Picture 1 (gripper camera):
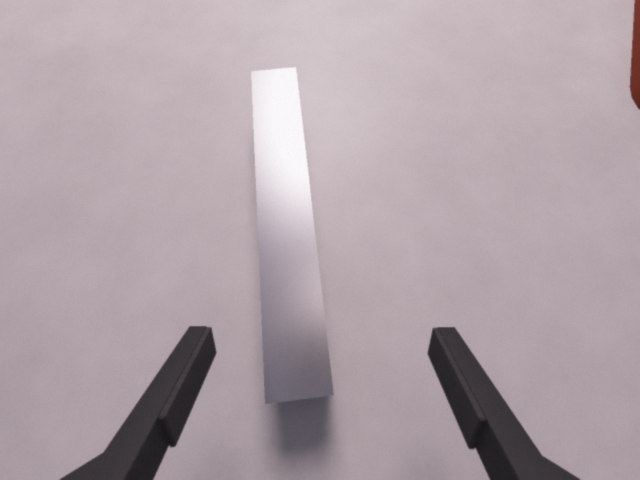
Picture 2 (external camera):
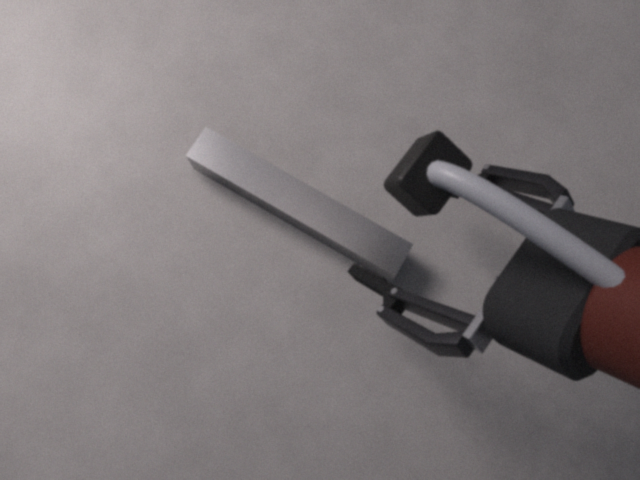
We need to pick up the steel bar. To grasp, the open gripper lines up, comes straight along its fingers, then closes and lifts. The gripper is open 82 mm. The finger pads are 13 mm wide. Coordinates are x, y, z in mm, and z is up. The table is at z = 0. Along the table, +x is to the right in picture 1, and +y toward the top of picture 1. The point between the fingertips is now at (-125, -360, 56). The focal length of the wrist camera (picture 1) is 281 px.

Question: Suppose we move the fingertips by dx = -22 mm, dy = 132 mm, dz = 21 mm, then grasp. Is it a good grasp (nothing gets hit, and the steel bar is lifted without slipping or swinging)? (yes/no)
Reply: no

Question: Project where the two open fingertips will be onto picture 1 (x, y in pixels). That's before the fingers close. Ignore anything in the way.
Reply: (188, 45) and (361, 45)
